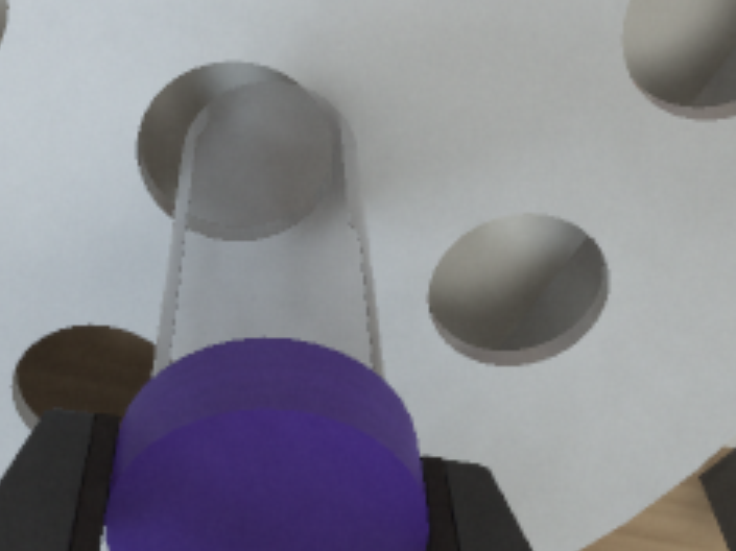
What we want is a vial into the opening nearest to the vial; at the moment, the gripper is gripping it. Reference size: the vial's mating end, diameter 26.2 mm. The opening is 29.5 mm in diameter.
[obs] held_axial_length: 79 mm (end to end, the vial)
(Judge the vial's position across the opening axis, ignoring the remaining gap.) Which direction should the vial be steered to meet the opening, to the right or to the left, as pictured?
It should be steered to the left.
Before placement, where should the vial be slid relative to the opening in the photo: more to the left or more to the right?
It should be slid more to the left.
